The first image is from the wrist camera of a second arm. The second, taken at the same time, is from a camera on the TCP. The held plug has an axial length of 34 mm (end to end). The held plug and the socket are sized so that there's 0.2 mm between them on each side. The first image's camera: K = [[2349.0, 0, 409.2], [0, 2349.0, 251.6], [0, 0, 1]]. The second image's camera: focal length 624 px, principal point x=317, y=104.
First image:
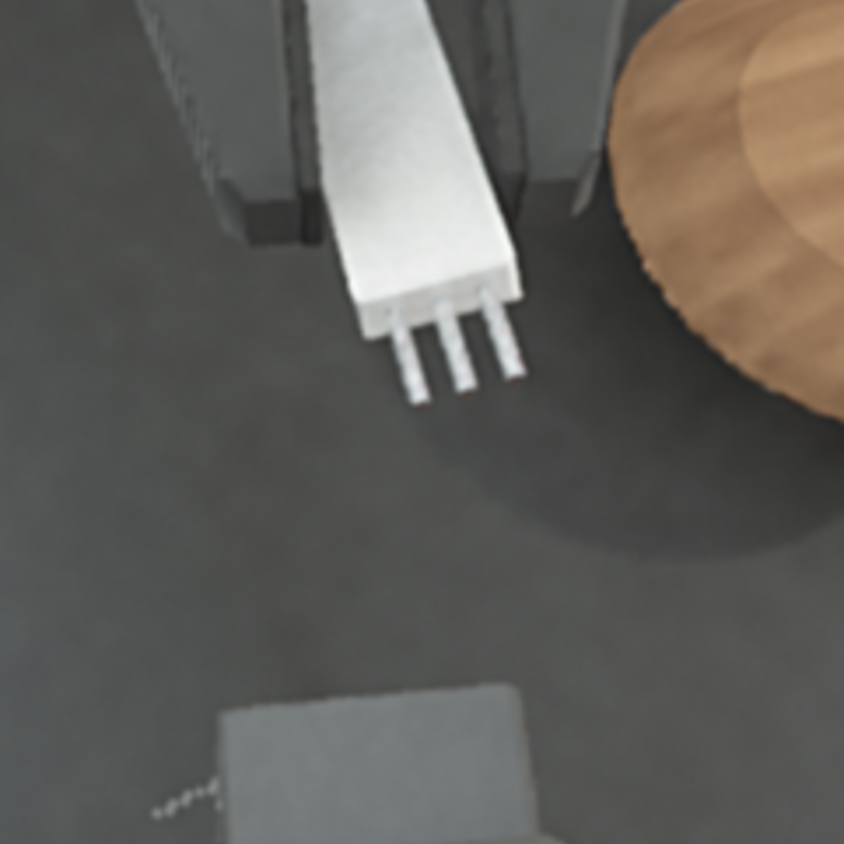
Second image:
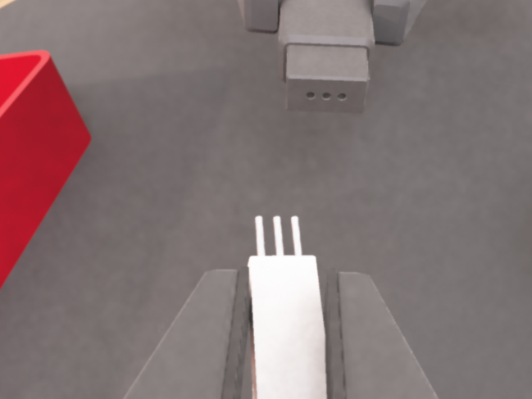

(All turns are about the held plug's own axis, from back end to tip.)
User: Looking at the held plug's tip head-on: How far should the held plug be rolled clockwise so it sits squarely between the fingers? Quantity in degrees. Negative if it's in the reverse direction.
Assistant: +9
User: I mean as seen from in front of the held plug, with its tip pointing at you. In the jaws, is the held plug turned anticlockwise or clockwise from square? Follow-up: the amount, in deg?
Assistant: 9° anticlockwise
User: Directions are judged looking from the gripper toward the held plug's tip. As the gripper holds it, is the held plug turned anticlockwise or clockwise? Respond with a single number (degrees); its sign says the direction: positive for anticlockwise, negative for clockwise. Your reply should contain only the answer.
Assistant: -9
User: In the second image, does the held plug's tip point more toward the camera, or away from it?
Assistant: Away
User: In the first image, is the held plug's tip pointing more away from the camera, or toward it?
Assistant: Toward
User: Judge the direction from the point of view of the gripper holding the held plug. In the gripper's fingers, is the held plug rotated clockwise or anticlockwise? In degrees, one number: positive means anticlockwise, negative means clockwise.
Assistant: -9
